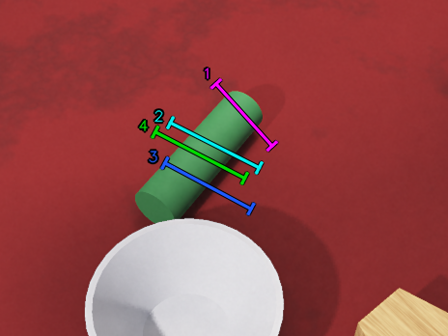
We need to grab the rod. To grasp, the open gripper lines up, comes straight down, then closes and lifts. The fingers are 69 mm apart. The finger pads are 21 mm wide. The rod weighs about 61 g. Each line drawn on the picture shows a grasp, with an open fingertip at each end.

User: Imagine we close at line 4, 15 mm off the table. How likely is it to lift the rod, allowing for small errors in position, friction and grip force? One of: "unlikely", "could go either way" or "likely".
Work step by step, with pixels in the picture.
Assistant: Open fingertips: (155, 132) and (244, 178)
Way in: clear.
The fingers overlap it by 15 mm from their tips.
Width at the pads: 29 mm
Once gripped, the pads press on it about 5° from head-on.
Weight: about 61 g
Center of mass: (201, 156), 0 mm horizontally from the middle of where it's gripped
The pads can hold that.
Answer: likely
